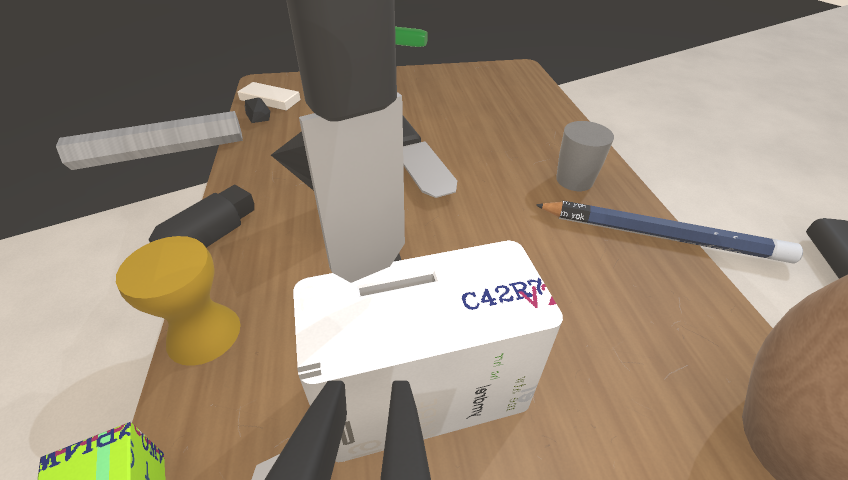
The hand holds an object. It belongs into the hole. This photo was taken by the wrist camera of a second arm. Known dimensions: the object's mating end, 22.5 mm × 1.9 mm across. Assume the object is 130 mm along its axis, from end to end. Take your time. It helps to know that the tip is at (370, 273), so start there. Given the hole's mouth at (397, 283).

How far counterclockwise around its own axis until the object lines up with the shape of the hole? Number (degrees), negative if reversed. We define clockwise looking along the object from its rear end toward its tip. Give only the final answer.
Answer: -16

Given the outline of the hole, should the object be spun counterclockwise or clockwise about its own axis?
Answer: Clockwise
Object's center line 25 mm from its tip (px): (363, 210)

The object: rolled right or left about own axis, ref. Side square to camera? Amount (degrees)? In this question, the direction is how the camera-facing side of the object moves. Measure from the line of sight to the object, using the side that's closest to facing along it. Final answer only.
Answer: 21° right

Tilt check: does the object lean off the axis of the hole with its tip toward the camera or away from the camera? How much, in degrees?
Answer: 1° away

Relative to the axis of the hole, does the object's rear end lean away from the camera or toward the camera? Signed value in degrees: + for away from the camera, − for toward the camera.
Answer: -1
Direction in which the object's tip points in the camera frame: [-0.03, 0.72, 0.70]
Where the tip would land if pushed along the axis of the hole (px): (372, 289)

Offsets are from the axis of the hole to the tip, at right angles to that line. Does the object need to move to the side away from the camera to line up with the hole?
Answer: Yes
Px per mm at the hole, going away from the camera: 2.5
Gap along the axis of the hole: 7.6 mm
